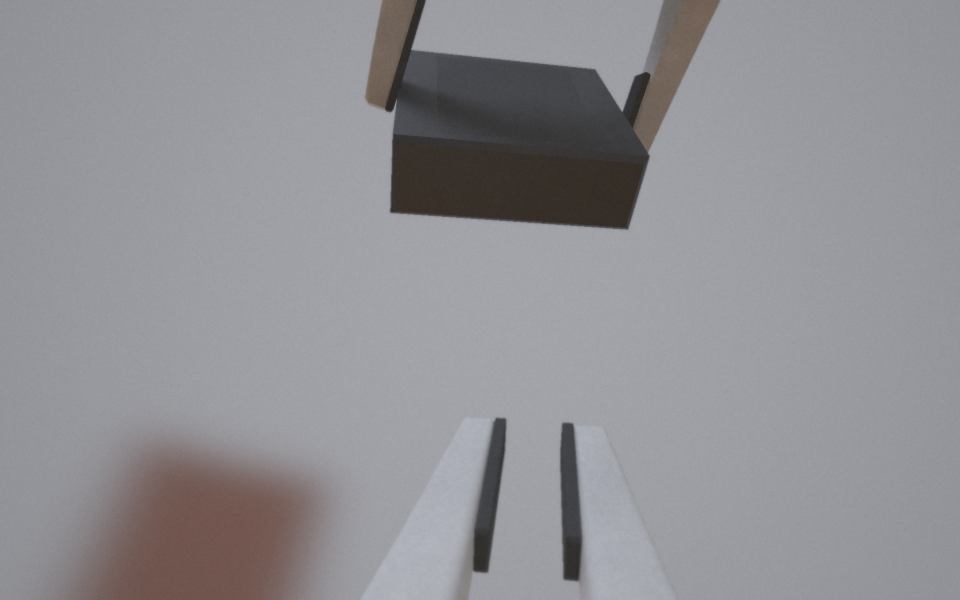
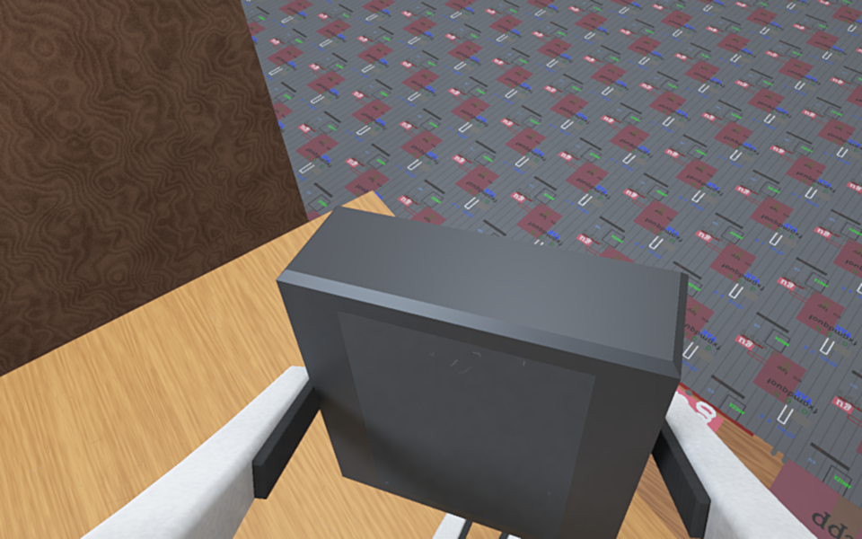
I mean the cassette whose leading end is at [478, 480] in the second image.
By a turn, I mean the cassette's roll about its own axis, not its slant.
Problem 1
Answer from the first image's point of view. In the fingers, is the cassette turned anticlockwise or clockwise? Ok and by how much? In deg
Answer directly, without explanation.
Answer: Anticlockwise, 15°
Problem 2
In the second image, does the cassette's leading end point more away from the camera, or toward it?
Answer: Away
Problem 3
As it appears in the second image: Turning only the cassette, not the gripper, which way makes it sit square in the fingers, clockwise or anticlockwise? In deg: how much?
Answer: Anticlockwise, 15°
